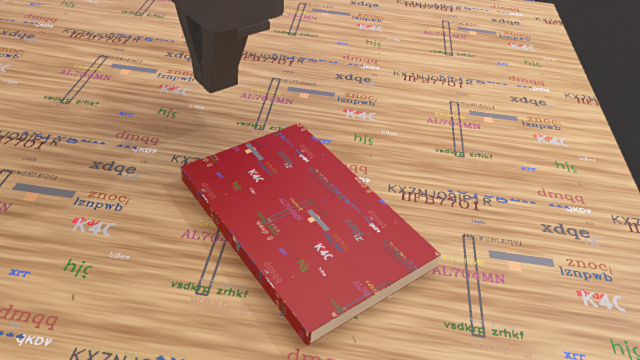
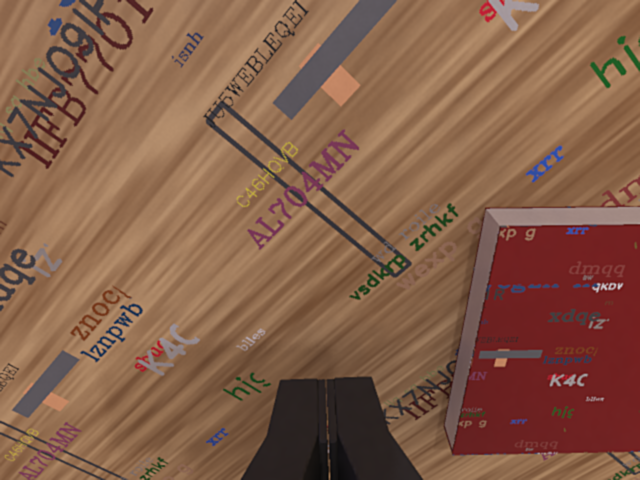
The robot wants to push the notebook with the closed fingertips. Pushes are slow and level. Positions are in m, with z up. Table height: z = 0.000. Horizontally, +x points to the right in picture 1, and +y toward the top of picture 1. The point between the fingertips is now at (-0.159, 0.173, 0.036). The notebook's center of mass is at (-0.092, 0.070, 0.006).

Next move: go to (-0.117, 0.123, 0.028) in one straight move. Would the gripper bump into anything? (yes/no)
no
